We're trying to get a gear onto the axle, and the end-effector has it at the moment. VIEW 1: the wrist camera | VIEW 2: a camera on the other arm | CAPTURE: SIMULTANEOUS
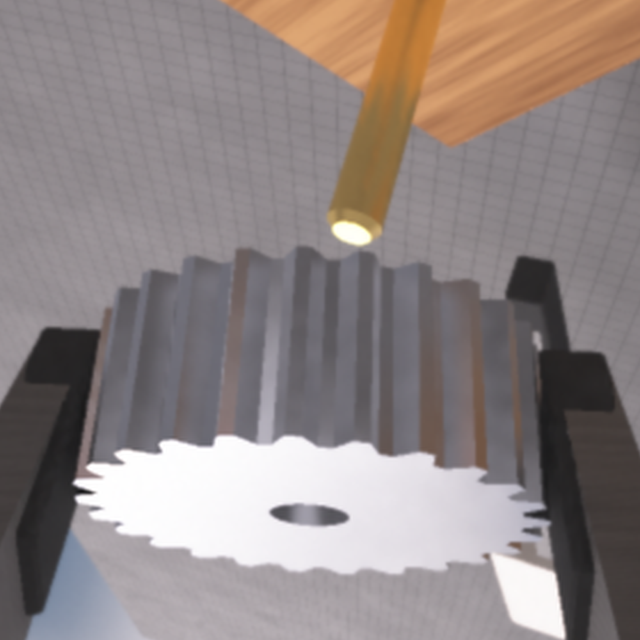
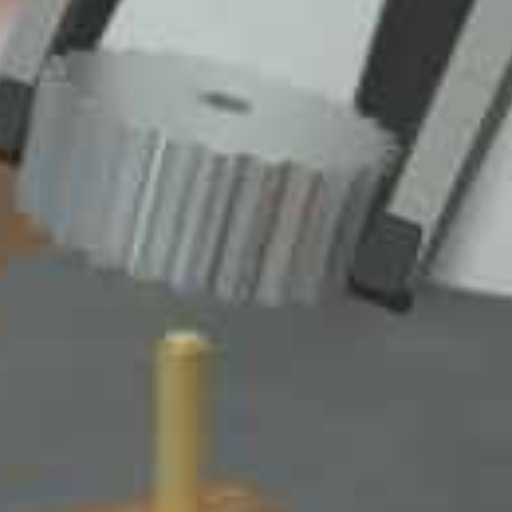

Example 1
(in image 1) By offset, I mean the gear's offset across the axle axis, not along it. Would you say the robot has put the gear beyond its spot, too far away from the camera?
No
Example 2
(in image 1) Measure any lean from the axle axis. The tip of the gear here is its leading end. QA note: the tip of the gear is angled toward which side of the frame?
Left
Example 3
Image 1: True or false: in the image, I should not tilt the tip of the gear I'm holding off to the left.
True
